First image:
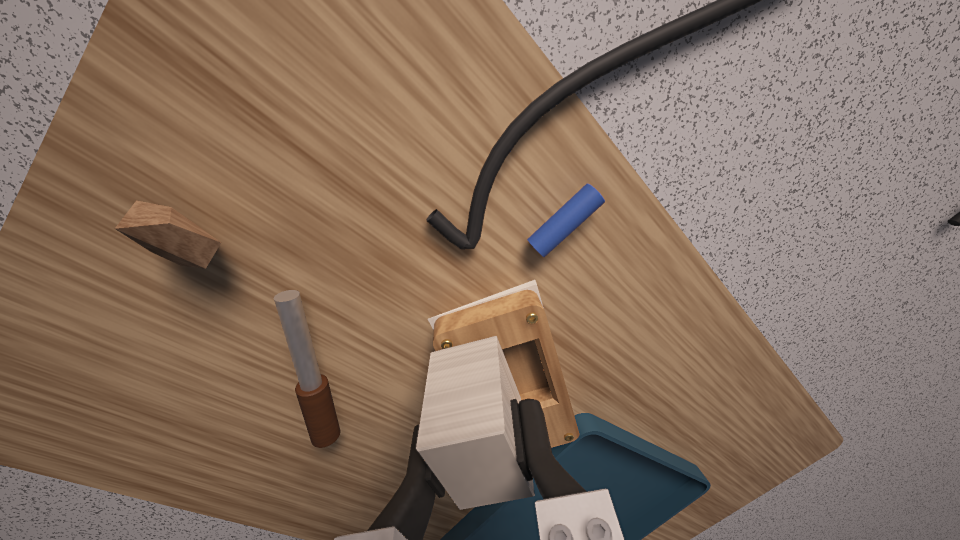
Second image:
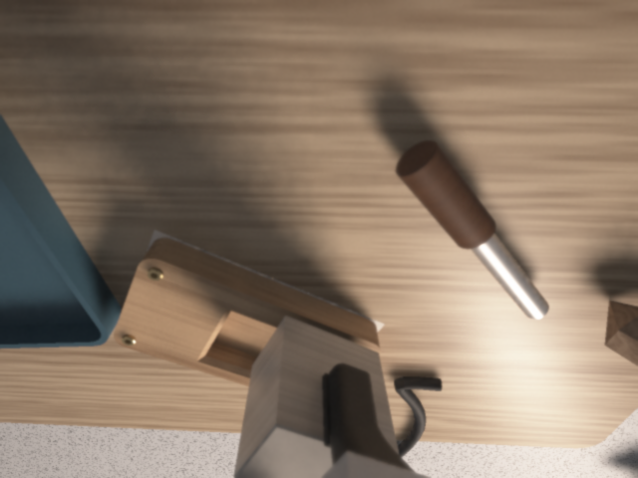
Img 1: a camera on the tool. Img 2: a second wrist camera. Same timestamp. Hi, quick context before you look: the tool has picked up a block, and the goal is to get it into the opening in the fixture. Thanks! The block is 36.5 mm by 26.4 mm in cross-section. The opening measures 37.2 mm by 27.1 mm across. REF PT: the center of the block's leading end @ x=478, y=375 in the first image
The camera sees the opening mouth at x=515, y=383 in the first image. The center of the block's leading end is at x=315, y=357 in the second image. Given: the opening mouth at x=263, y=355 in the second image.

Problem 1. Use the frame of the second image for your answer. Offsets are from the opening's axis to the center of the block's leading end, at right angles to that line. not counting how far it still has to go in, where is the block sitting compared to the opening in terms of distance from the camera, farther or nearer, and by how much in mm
nearer, 6 mm

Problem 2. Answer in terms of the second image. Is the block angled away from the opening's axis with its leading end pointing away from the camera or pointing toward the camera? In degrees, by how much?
away, 4.3°

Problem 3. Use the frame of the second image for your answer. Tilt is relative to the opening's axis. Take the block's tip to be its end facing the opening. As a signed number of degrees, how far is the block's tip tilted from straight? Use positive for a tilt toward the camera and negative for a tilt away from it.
-4.3°
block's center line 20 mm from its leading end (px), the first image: x=478, y=418
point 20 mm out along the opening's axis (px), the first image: x=524, y=423
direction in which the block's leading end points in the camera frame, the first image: [-0.02, -0.51, 0.86]
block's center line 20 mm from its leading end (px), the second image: x=315, y=407
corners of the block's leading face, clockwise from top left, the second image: x=286, y=315, x=376, y=351, x=340, y=393, x=254, y=363
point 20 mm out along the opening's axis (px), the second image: x=256, y=405
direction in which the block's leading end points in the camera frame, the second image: [-0.02, -0.51, 0.86]
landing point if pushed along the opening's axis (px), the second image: x=315, y=348
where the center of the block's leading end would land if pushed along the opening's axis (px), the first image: x=477, y=368

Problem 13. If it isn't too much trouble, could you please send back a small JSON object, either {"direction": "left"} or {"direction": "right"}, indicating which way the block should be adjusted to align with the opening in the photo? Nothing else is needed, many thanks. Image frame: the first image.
{"direction": "right"}

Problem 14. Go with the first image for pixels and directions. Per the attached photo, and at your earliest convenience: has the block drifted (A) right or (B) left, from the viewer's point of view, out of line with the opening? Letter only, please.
B
